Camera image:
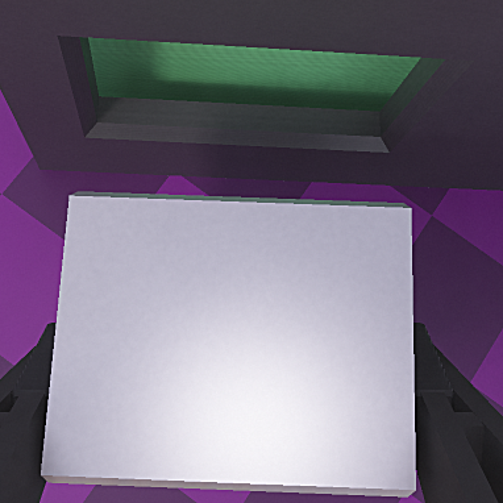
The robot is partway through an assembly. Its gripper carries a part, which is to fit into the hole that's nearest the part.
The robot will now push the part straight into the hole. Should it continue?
No. Twist the part 6 degrees clockwise, as seen from its rear end. Then push it straight in.

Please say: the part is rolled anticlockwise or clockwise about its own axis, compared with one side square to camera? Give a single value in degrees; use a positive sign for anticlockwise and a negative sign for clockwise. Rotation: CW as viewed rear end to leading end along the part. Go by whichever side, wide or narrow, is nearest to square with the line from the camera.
1
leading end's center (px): x=241, y=225
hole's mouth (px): x=252, y=104
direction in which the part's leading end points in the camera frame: [0.04, -0.95, 0.30]
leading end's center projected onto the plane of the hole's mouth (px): x=244, y=101
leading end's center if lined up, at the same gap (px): x=250, y=226
